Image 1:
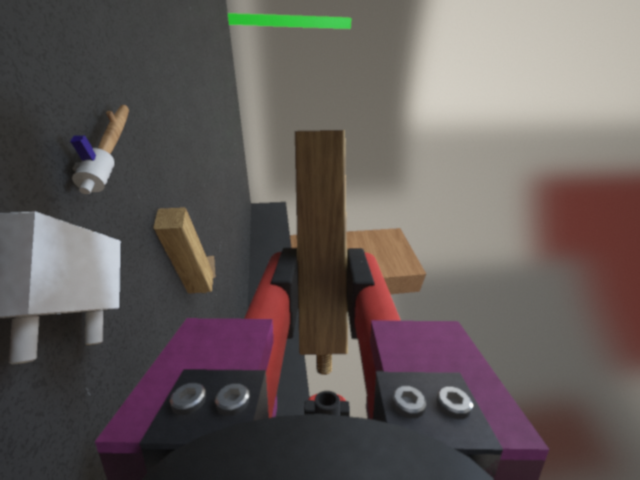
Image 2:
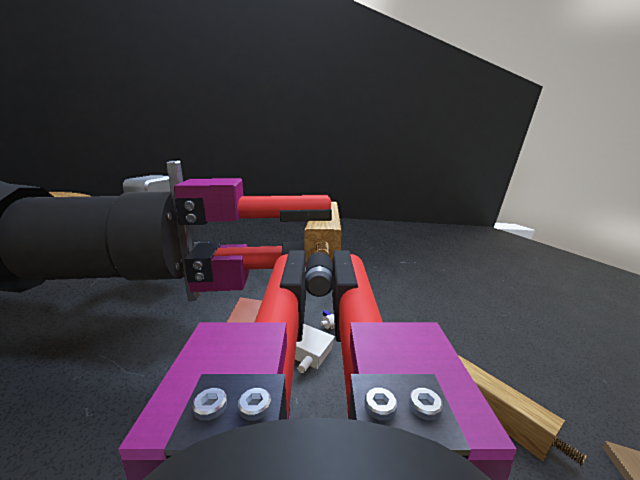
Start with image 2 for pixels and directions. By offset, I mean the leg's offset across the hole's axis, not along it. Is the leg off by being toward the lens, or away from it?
Away from the lens, 1.7 mm.
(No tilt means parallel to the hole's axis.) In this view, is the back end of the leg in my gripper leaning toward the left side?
No
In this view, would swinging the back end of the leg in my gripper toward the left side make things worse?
No
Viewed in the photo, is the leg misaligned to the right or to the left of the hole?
Right
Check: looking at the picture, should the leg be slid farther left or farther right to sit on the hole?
Farther left
